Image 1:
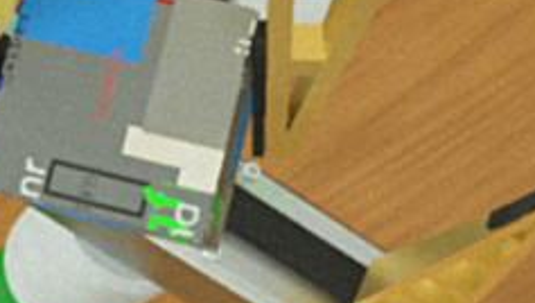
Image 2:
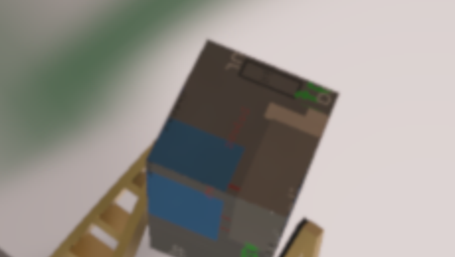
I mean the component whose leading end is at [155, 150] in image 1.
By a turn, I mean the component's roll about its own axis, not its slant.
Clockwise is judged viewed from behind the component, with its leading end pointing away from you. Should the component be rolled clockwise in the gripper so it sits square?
No
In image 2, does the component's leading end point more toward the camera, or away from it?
Toward
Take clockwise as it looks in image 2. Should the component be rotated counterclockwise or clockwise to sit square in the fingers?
Clockwise
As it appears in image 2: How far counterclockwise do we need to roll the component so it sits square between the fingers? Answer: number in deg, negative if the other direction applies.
-14
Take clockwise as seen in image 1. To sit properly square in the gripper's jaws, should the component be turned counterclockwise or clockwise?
Counterclockwise
